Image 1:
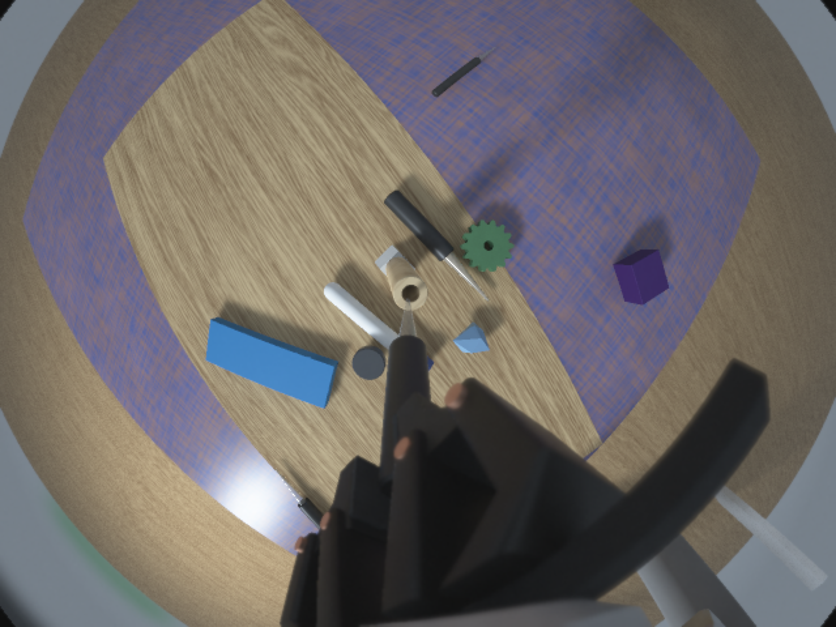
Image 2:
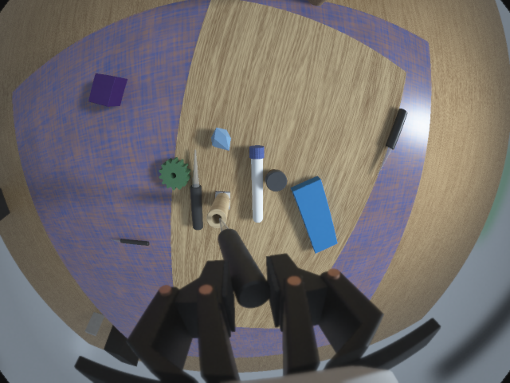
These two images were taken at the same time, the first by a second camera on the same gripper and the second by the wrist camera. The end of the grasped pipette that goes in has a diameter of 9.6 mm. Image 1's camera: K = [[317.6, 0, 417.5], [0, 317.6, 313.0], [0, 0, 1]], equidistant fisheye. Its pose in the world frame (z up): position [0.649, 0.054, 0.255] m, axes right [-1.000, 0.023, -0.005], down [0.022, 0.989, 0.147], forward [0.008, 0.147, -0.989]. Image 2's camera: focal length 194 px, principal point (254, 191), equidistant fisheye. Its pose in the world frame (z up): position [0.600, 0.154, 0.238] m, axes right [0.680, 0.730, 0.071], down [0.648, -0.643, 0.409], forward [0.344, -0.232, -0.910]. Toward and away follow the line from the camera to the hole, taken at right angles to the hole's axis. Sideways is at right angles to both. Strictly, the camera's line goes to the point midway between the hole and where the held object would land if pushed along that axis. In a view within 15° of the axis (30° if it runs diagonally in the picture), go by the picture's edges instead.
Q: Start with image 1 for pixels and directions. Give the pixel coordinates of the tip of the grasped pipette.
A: (407, 300)
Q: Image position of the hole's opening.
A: (410, 293)
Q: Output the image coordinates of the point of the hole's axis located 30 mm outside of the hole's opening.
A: (419, 309)
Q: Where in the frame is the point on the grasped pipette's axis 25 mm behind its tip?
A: (407, 322)
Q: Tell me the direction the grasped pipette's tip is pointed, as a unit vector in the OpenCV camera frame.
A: [-0.03, -0.46, 0.89]
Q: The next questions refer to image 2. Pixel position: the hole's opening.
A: (216, 219)
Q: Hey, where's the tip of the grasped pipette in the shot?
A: (220, 218)
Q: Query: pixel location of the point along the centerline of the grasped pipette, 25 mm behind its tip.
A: (223, 227)
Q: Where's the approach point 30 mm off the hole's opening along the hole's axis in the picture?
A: (213, 231)
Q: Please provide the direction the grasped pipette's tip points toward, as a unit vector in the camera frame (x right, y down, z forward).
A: [-0.29, -0.16, 0.94]
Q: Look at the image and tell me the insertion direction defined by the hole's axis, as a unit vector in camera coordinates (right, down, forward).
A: [-0.09, -0.19, 0.98]
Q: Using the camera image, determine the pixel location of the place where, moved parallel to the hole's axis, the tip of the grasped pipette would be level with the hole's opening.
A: (220, 218)
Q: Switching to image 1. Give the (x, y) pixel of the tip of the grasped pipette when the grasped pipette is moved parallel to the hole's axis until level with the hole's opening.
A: (407, 299)
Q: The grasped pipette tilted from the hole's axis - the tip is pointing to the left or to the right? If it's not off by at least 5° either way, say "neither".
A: right
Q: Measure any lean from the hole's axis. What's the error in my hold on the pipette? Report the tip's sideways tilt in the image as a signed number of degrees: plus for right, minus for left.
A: 10°
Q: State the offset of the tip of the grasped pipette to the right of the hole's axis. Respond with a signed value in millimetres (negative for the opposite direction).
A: -2.9
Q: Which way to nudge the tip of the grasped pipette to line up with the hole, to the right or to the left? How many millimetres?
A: 2.9 mm right
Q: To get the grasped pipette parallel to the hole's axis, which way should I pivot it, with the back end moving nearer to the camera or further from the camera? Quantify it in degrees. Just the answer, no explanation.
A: 6° nearer
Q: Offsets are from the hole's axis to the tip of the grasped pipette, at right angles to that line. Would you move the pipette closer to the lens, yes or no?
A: Yes
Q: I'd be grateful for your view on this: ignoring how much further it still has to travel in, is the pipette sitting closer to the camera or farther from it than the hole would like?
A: farther
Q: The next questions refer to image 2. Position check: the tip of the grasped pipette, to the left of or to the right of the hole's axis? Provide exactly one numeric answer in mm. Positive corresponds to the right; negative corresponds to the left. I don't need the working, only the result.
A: 3.0
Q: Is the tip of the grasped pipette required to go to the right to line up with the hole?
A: no
